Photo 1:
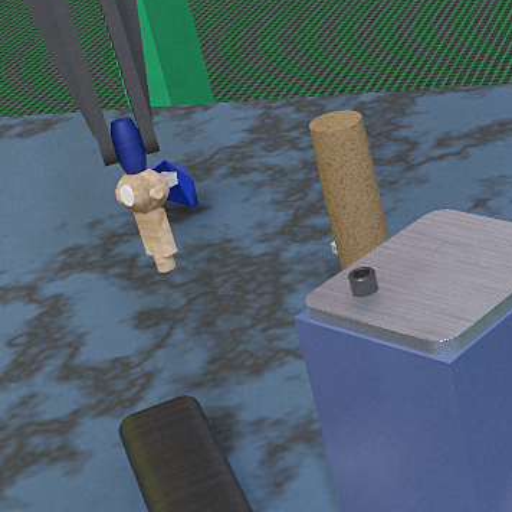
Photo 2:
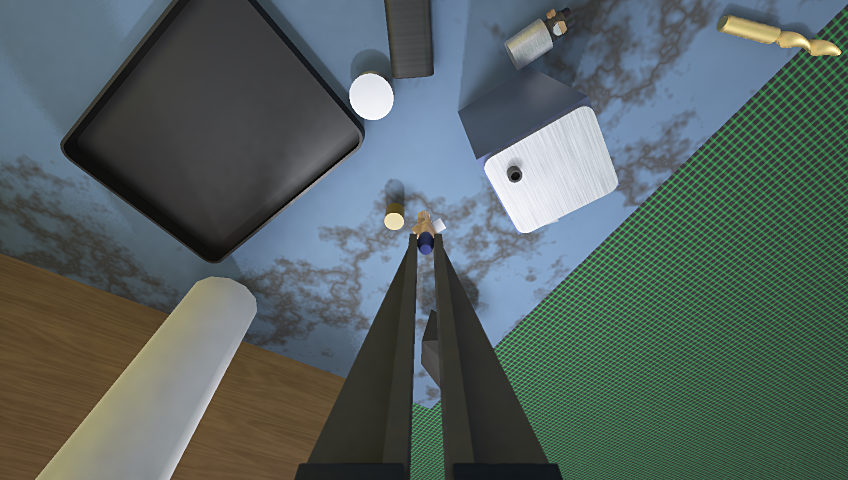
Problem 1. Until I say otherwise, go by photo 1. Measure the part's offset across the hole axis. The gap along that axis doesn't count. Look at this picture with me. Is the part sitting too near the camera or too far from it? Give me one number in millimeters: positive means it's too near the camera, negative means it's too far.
+16.0 mm
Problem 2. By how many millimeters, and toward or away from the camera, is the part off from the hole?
16.0 mm toward the camera.
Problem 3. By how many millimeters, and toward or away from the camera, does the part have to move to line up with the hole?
16.0 mm away from the camera.
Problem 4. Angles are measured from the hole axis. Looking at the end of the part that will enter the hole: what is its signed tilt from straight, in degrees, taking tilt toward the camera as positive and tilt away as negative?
8°
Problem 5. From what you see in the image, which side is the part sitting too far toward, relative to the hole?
The left
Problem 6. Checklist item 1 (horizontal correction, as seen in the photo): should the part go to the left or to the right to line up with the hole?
Right
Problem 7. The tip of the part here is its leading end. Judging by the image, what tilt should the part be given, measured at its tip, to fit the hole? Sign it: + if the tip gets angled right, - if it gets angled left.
-2°
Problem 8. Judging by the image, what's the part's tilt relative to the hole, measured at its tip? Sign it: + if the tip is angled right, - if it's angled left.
2°
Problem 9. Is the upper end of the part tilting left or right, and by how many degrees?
Left, 2 degrees
